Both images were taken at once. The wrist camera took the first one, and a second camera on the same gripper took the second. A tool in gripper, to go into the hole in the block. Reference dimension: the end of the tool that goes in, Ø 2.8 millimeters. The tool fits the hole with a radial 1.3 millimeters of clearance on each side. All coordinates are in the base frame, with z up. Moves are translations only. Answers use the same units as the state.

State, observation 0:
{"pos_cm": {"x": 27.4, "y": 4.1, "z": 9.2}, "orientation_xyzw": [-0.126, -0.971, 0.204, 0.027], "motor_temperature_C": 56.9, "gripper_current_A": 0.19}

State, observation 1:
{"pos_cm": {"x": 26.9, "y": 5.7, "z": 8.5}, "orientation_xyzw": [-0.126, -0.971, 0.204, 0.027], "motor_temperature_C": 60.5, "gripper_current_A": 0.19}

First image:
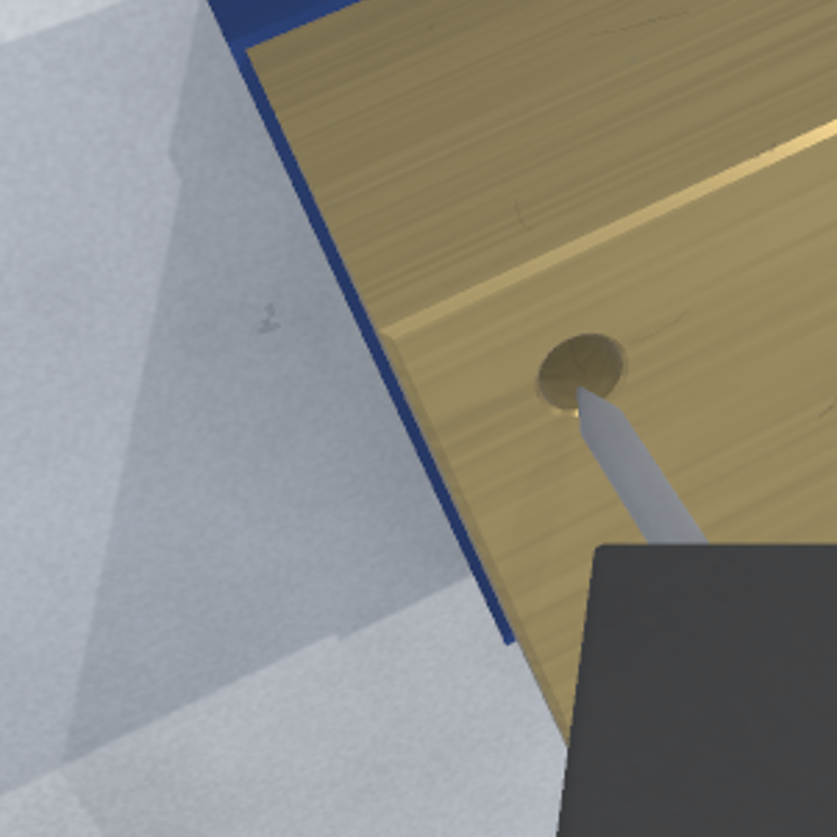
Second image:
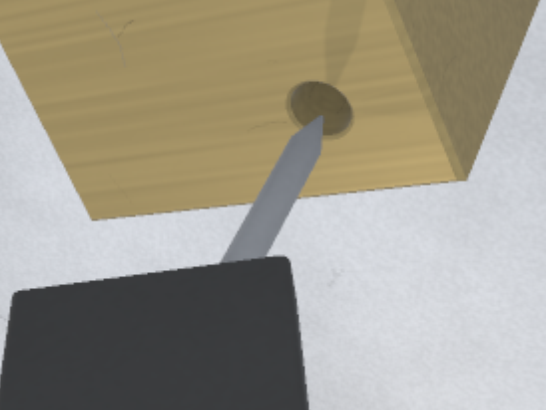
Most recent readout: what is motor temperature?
60.5 C
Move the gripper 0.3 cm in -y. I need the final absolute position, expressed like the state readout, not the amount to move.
{"x": 26.9, "y": 5.4, "z": 8.5}
